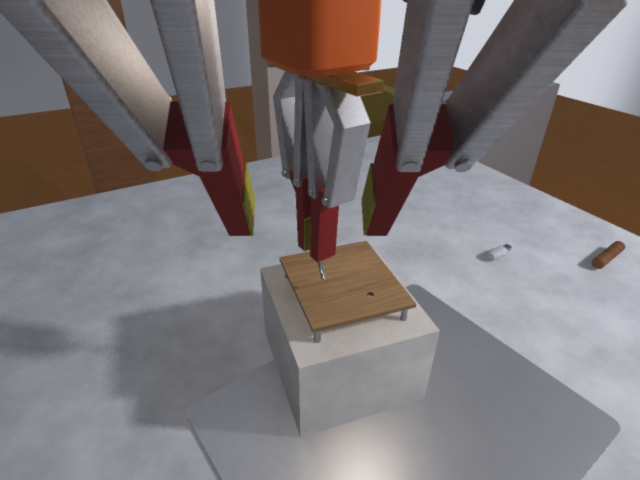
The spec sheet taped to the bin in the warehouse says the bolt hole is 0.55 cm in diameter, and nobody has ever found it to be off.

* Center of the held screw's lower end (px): (323, 278)
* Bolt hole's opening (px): (370, 294)
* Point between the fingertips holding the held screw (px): (316, 250)
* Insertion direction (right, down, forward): [-0.01, 0.83, 0.55]
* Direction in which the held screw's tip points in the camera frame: [0.20, 0.85, 0.49]
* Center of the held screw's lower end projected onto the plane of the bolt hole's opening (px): (323, 290)
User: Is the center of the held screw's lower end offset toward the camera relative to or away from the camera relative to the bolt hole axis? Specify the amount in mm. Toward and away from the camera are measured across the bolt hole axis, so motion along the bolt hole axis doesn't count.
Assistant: Away, 0.8 mm
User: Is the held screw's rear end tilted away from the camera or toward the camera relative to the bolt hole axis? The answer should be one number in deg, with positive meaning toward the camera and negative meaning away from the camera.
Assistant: -2
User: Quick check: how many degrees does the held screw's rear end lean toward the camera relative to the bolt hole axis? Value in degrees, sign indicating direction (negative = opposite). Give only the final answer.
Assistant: -2
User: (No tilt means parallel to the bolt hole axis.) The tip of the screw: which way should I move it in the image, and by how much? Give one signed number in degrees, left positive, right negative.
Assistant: 13°
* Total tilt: 13°
